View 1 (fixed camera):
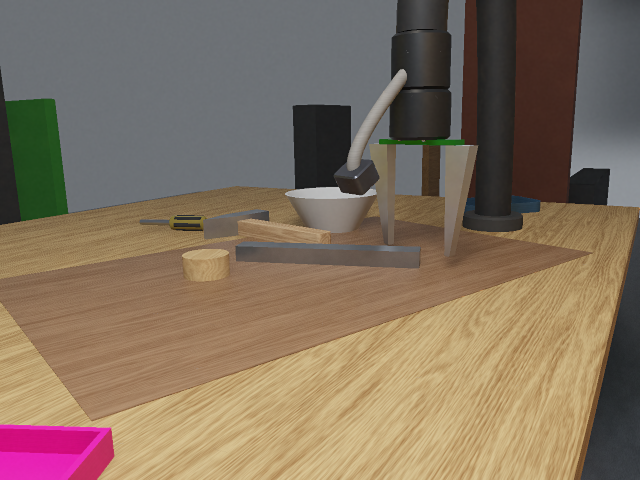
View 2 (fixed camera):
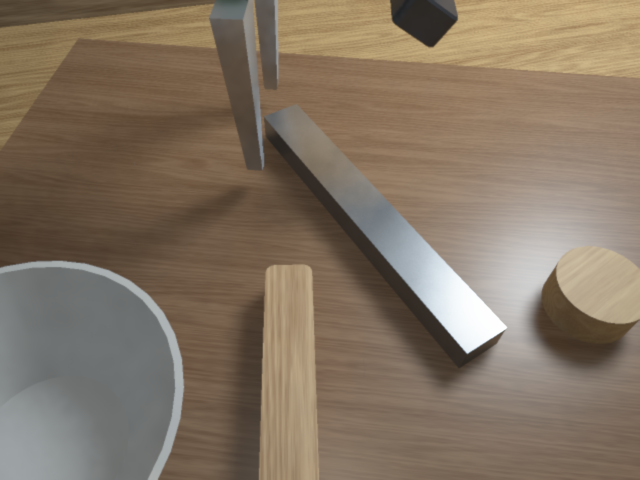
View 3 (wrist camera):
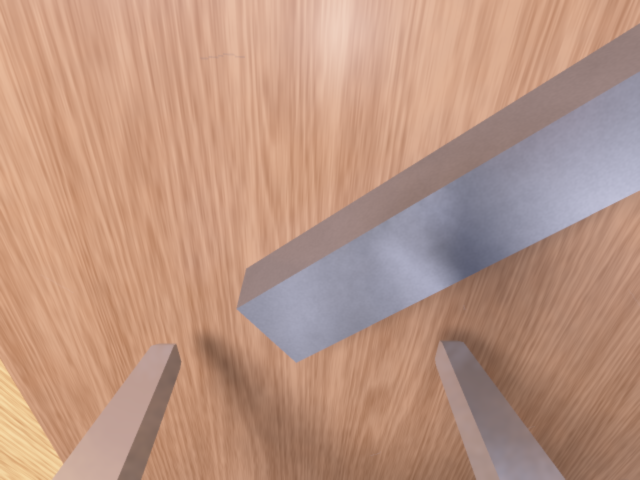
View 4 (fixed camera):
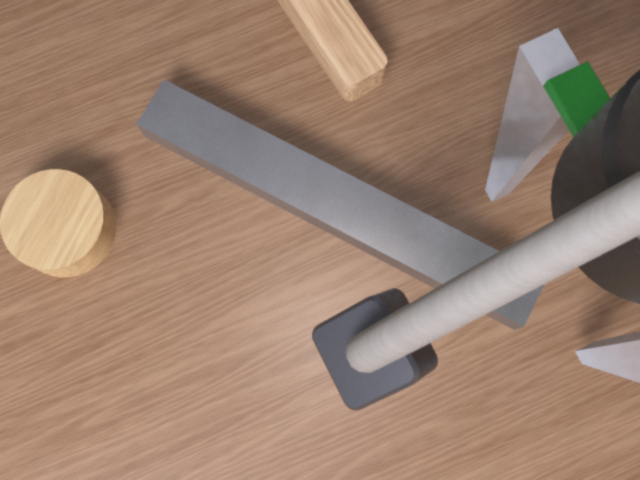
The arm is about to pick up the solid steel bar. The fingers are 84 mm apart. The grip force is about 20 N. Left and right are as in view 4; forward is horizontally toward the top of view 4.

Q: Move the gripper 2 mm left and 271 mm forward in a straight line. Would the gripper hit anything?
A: Yes
